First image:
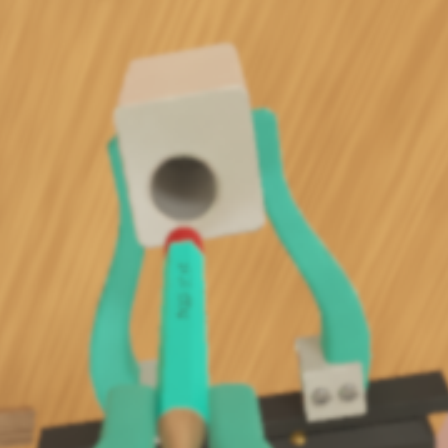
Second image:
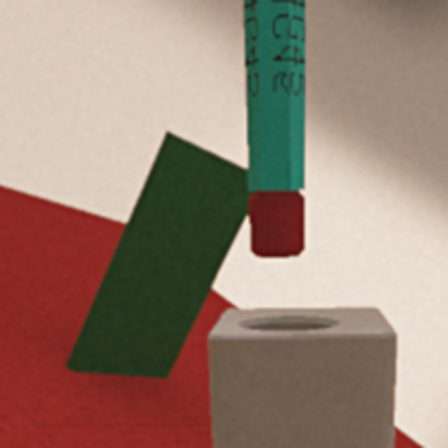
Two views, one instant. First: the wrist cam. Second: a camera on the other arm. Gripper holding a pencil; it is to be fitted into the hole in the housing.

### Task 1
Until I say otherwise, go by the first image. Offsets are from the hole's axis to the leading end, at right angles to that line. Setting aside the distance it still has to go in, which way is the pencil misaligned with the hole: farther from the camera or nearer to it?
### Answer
Farther
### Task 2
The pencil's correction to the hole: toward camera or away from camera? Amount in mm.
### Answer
Toward camera, 8.6 mm.
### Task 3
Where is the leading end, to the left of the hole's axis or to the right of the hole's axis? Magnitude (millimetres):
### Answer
0.2 mm right
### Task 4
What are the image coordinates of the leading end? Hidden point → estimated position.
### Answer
[183, 243]
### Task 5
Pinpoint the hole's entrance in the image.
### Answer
[183, 190]
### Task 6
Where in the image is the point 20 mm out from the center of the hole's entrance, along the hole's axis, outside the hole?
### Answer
[183, 218]
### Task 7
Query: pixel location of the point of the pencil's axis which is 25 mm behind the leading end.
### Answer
[183, 286]
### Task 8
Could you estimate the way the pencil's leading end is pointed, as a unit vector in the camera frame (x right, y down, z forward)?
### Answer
[0.02, -0.47, 0.88]
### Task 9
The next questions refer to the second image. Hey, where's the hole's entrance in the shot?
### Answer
[288, 323]
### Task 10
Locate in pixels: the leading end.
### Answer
[277, 257]
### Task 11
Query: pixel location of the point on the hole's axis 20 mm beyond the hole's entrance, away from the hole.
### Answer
[286, 197]
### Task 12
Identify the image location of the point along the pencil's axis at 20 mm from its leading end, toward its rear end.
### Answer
[275, 113]
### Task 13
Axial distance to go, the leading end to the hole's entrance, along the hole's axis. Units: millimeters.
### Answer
11.3 mm
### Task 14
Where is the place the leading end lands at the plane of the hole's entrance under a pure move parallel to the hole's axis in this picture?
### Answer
[278, 331]
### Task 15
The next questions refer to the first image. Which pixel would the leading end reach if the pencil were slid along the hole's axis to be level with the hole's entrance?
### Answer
[183, 226]
